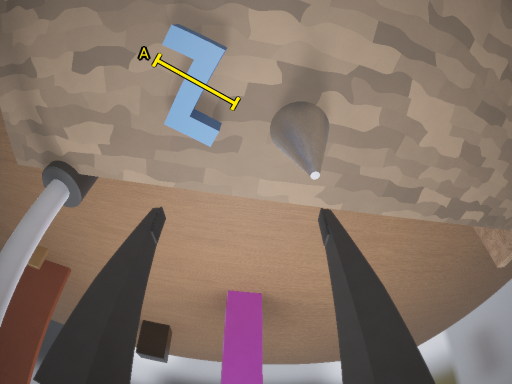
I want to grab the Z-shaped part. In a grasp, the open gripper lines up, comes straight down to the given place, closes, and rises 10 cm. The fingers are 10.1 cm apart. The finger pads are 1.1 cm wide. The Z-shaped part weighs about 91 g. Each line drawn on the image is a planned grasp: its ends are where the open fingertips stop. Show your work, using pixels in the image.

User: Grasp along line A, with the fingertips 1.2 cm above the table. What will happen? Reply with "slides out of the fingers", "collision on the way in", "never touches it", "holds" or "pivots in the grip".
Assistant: Open fingertips: [156, 60] and [235, 103]
Way in: clear.
The fingers overlap it by 1.2 cm from their tips.
Width at the pads: 2.3 cm
Once gripped, the pads press on it head-on.
Weight: about 91 g
Center of mass: [193, 86], 0.6 cm horizontally from the middle of where it's gripped
The pads can hold that.
Answer: holds
